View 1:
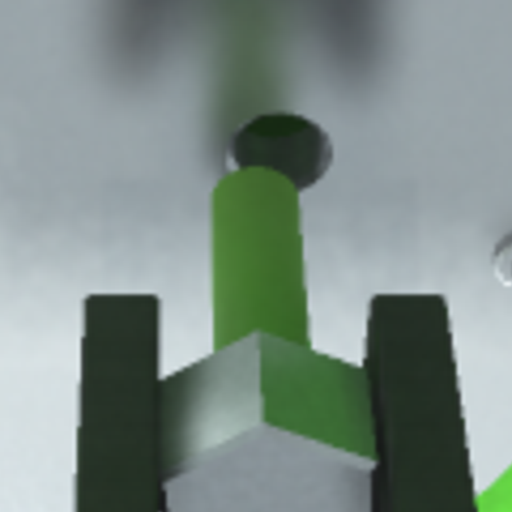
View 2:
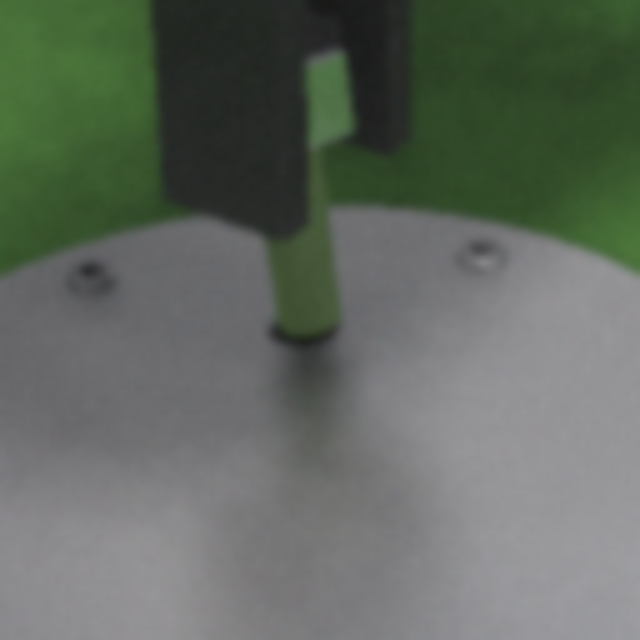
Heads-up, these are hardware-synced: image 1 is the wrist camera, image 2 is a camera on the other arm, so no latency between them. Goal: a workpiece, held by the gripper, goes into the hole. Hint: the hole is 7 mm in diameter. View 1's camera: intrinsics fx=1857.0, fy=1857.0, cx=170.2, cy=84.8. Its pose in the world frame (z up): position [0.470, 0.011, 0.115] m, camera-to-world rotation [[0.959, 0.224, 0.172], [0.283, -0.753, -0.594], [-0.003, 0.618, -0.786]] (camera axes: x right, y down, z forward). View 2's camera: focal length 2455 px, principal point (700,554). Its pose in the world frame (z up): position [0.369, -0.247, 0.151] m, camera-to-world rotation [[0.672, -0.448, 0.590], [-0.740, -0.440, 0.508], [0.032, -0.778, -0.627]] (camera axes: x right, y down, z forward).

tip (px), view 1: (254,201)
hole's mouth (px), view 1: (278,154)
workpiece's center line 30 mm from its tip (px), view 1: (269,502)
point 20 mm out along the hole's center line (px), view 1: (291,346)
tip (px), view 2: (309,317)
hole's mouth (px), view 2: (302,325)
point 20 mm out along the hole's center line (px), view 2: (288,157)
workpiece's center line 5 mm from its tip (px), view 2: (303,275)
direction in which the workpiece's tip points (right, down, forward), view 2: [0.02, 0.79, 0.61]
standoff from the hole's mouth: 2.8 mm
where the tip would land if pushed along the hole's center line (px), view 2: (311,339)
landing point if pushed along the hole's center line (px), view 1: (253,177)
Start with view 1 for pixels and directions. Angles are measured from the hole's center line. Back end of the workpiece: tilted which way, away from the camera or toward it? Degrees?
Toward the camera, 3°
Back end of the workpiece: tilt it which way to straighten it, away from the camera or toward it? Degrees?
Away from the camera, 3°
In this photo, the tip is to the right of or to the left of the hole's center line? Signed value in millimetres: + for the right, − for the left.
-2.0
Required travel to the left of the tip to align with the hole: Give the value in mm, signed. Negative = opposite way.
-2.0
